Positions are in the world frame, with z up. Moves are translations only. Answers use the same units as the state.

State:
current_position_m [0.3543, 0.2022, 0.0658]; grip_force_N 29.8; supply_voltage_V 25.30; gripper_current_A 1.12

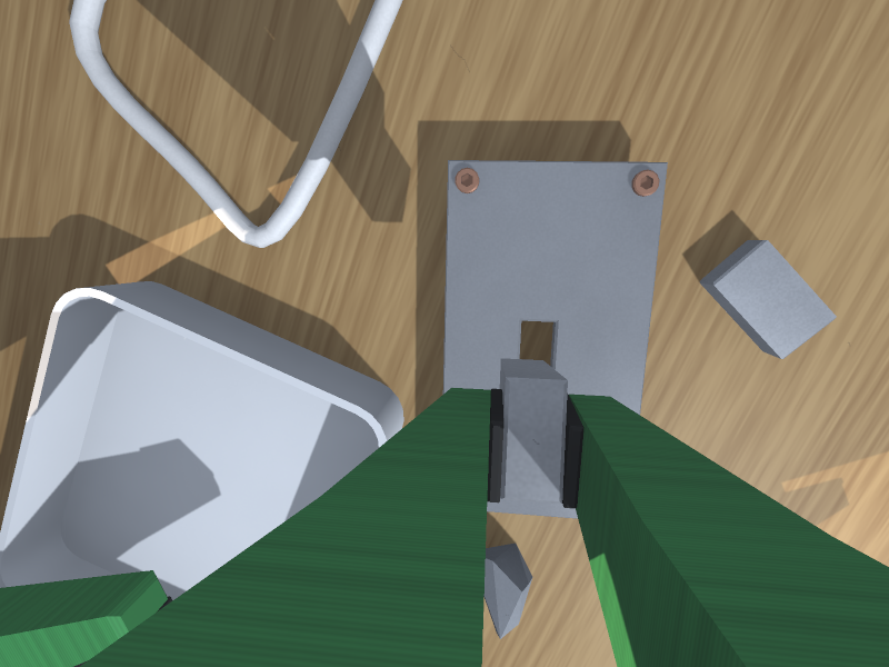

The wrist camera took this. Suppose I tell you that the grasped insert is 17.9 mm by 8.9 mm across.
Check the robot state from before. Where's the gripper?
[0.3543, 0.2022, 0.0658]
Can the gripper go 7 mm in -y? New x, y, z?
[0.3543, 0.1952, 0.0658]
